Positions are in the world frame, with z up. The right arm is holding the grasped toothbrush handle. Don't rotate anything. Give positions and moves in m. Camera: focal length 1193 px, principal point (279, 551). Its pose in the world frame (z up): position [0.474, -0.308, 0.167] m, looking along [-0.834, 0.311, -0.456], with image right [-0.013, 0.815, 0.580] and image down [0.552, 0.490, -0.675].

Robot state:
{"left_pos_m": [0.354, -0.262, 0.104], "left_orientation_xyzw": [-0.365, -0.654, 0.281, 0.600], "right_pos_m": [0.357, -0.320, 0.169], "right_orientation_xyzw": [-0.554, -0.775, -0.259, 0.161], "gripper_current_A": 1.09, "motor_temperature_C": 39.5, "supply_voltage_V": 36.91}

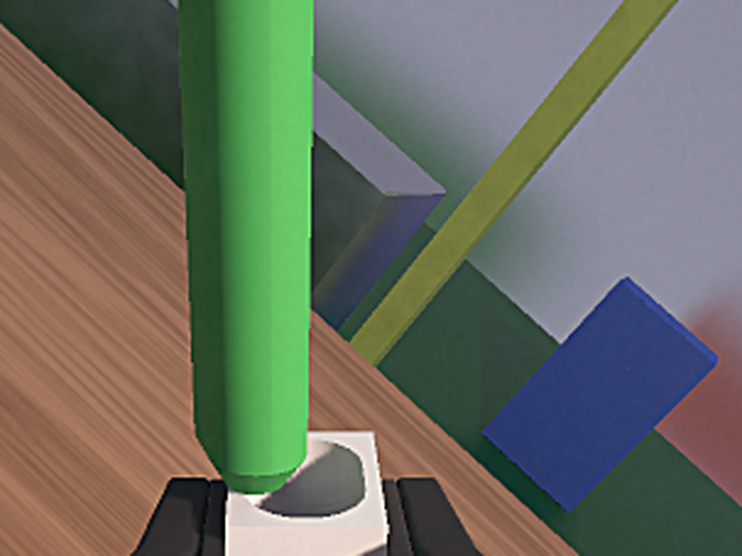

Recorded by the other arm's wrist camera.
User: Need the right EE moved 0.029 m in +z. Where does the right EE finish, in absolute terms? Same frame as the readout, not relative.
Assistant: [0.357, -0.320, 0.198]
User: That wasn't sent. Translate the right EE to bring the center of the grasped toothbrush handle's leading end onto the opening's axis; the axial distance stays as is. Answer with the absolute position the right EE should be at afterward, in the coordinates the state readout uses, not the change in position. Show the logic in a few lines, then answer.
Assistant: Now at [0.357, -0.320, 0.169]
Move by [0.000, 0.005, 0.004]
x: 0.357 + 0.000 = 0.357
y: -0.320 + 0.005 = -0.315
z: 0.169 + 0.004 = 0.173
=> [0.357, -0.315, 0.173]
